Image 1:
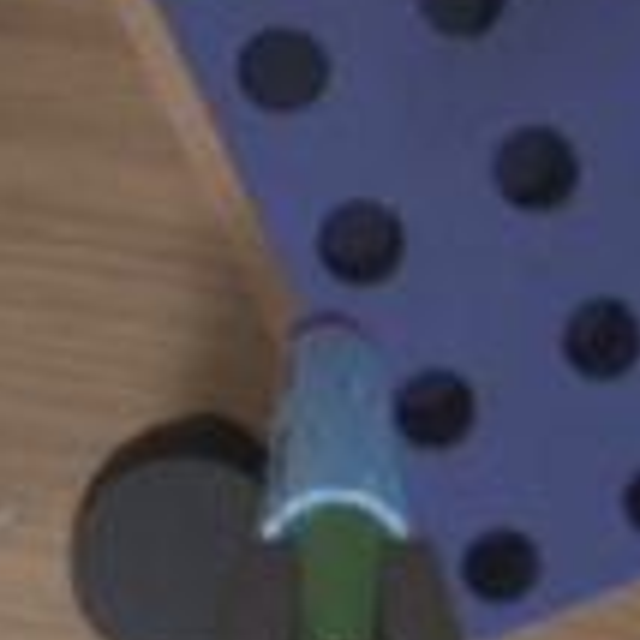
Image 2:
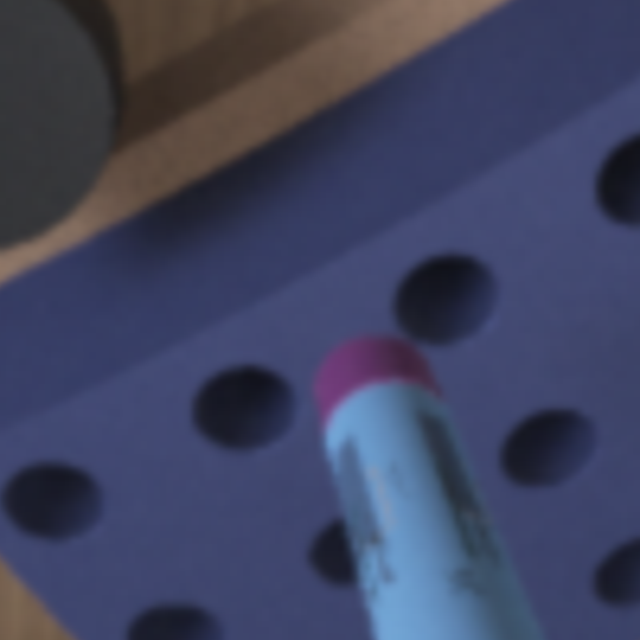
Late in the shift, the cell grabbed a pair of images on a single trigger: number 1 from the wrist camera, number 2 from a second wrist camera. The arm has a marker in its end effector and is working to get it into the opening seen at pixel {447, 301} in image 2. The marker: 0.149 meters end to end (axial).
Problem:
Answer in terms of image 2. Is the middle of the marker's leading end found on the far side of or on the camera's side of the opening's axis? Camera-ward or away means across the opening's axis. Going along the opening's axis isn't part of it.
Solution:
camera's side
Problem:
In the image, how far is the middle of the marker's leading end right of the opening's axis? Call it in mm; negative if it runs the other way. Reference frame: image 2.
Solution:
-15.2
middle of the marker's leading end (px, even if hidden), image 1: (328, 355)
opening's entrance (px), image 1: (361, 241)
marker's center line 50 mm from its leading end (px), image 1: (330, 423)
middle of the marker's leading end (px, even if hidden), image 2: (372, 380)
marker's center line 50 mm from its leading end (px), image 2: (440, 587)
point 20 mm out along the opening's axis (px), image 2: (473, 359)
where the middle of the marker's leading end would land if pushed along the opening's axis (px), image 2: (341, 278)
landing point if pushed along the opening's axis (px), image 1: (324, 322)
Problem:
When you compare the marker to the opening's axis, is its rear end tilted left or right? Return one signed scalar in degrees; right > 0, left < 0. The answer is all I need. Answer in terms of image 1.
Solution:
-1.1
